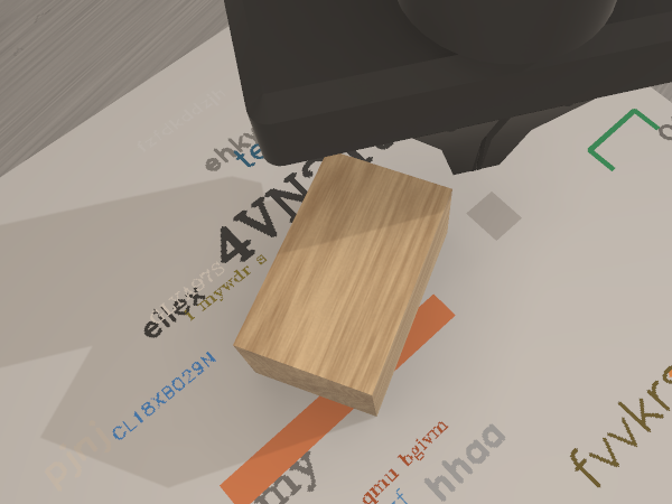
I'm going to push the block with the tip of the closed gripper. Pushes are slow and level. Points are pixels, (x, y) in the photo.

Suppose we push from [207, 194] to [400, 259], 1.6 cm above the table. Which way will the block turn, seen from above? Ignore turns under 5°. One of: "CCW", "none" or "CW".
CW
